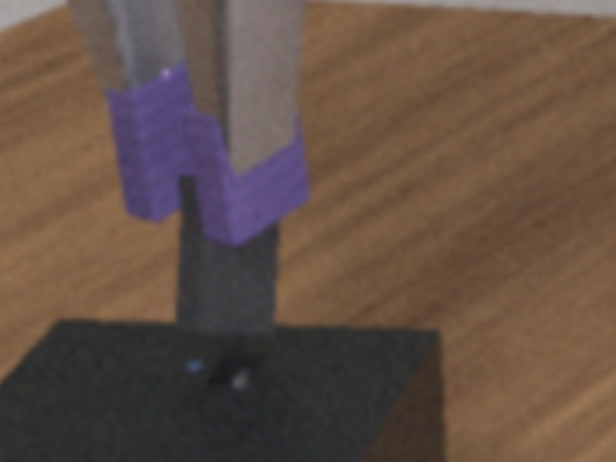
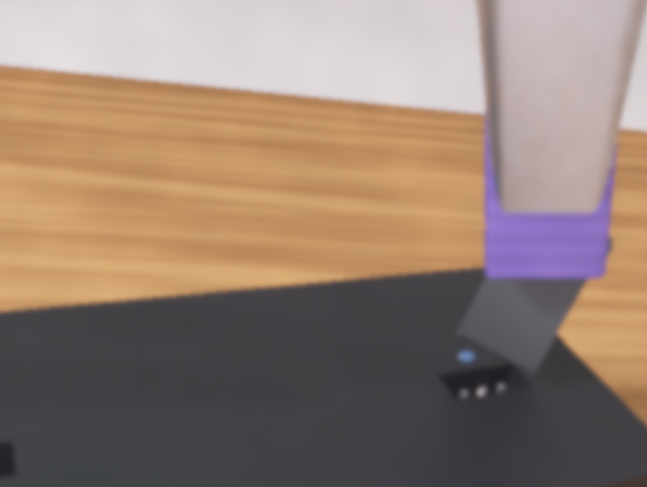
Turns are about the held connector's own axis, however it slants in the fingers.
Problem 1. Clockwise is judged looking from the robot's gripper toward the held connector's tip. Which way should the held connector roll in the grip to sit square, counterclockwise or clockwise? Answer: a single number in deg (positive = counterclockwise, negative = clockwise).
15.6
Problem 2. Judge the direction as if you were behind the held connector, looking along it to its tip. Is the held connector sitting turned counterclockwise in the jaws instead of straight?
no
